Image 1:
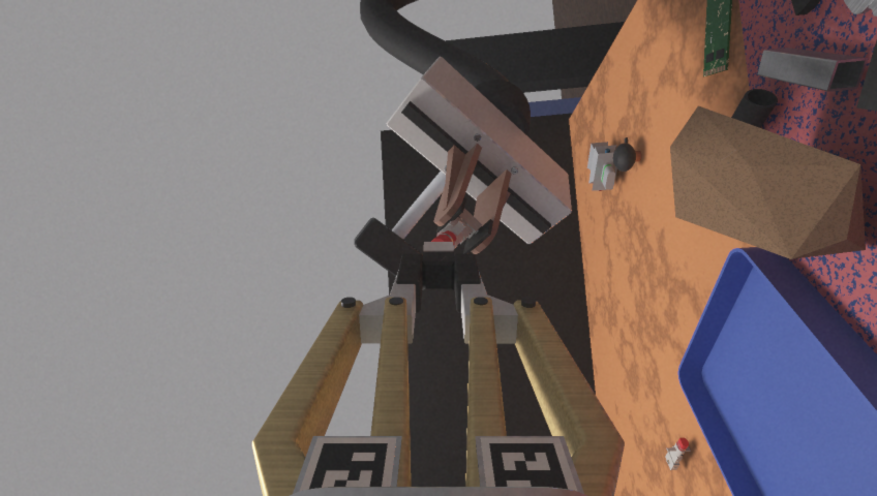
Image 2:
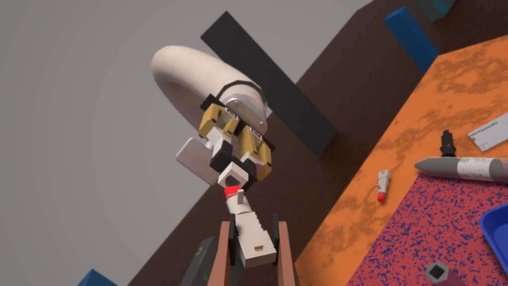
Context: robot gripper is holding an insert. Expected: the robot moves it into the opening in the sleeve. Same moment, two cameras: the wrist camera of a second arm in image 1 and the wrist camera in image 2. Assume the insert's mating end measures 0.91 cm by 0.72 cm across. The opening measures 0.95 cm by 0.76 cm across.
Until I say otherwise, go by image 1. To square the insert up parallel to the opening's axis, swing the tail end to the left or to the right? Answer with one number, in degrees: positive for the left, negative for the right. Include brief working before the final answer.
Tip at x=438, y=247
50 mm back along its center line: x=470, y=220
If it were straight, that would be at x=438, y=217
The difference has a component of 31.5 px to the right
At about 1.71 px/mm, that's 31.5 / 1.71 = 18.4 mm
Its tail end leans asin(18.4 / 50) = 22° that way, so its tip points to the left
=> 22
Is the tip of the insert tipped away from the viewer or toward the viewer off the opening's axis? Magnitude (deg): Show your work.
Tip at x=438, y=247
50 mm back along its center line: x=470, y=220
If it were straight, that would be at x=438, y=217
The difference has a component of 1.1 px away from the viewer
At about 1.64 px/mm, that's 1.1 / 1.64 = 0.7 mm
Its tail end leans asin(0.7 / 50) = 1° that way, so its tip points toward the viewer
=> 1° toward
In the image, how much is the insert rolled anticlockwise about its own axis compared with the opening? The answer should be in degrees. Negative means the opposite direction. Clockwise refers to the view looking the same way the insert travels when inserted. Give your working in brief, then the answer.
Across its tip, its midline runs from x=432, y=241 to x=445, y=253
Matched to the opening, that would run from x=430, y=246 to x=447, y=248
So it's rolled about 39° anticlockwise
=> 39
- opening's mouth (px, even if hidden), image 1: x=438, y=255
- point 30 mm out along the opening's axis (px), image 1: x=438, y=233
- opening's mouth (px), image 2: x=232, y=182
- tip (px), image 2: x=232, y=189
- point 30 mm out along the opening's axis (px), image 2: x=230, y=206
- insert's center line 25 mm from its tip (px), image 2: x=244, y=220
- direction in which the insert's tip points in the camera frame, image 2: [-0.31, -0.49, 0.82]
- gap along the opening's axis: 9.9 mm
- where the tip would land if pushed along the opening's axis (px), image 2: x=232, y=182
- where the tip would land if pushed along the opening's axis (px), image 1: x=438, y=254
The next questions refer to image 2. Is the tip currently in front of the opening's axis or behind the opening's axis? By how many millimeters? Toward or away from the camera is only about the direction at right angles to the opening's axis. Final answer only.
0.1 mm behind
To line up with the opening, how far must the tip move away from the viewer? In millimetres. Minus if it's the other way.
-0.1
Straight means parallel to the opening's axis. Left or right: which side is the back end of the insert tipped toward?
Right
